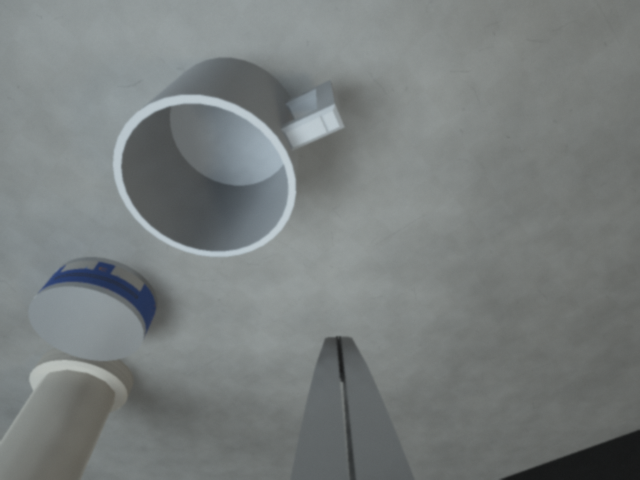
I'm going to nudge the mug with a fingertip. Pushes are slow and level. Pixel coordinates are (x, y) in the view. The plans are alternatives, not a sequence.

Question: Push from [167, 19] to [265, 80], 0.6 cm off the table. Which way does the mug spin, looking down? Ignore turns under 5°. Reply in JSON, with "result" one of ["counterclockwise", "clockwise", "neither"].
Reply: {"result": "clockwise"}

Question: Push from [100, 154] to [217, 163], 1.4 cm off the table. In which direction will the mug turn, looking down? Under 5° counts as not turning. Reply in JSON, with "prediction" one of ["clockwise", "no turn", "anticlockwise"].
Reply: {"prediction": "anticlockwise"}

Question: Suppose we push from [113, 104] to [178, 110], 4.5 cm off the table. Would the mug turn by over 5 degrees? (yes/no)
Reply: yes

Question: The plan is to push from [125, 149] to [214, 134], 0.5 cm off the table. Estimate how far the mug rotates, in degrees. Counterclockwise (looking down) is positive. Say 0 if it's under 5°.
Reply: 0
